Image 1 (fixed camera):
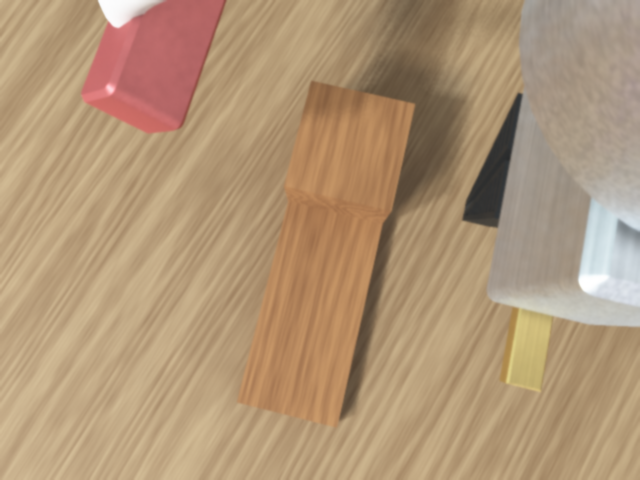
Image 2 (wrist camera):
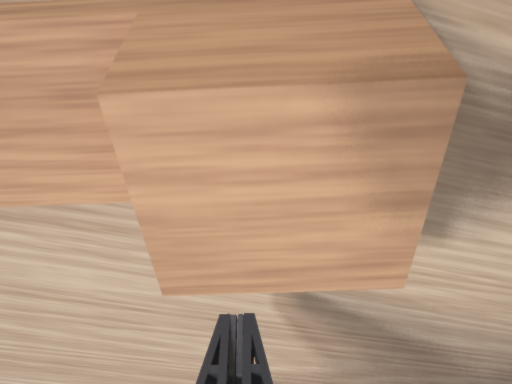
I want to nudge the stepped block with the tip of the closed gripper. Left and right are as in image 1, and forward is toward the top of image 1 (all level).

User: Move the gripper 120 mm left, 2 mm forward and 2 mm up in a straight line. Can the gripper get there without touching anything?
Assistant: No
